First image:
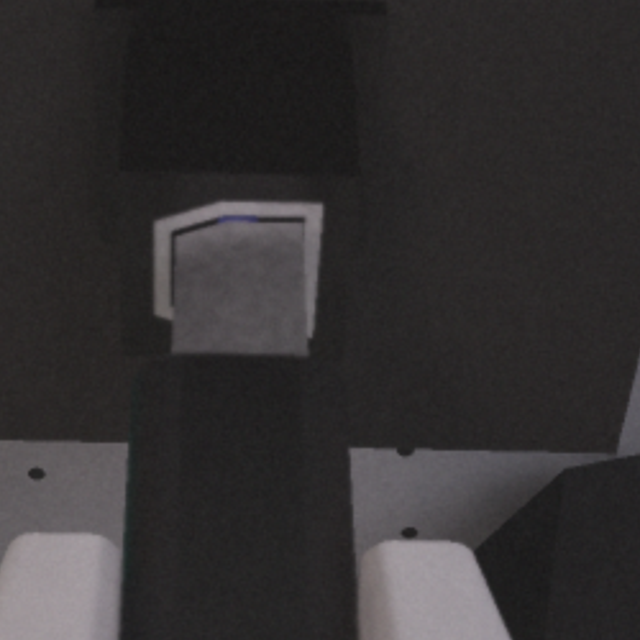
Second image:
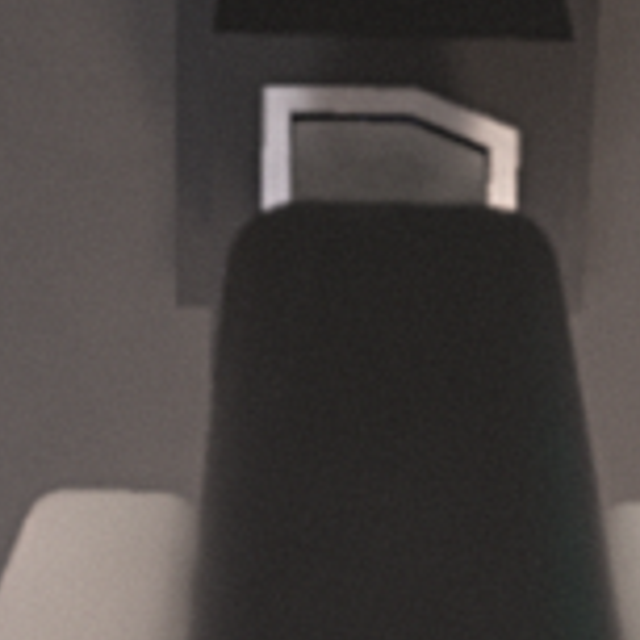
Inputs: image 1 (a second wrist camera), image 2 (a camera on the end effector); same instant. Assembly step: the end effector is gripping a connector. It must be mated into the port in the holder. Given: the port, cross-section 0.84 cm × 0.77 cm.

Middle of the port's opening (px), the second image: [388, 217]
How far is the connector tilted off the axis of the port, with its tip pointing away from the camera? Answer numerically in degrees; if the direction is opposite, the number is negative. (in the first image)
0
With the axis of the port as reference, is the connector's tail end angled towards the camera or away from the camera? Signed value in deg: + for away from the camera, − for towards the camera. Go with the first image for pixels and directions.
0
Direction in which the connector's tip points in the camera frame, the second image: [0.00, -0.39, 0.92]
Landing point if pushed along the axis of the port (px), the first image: [237, 269]
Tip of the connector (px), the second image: [386, 220]
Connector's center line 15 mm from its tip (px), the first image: [237, 457]
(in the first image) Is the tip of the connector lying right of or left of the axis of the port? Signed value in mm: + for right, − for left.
0.1
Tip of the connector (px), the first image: [237, 271]
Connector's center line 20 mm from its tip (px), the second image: [393, 429]
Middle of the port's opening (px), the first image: [236, 270]
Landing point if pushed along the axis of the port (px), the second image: [386, 218]
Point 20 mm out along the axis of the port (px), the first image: [235, 523]
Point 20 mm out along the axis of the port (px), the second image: [395, 430]
